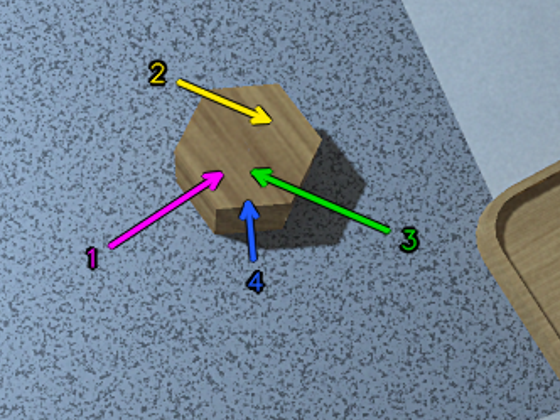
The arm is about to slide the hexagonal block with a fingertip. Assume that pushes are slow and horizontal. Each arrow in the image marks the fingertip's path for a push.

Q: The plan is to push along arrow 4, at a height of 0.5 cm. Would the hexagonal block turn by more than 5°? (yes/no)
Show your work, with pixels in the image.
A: The push goes from (253, 259) to (248, 203).
In the image, it goes mostly up.
The center of mass is at (245, 161). Projected to the push's height, it's at (243, 172).
The push's line passes through the center of mass.
Pushing up, through the center of mass, slides it with almost no turn.
Answer: no
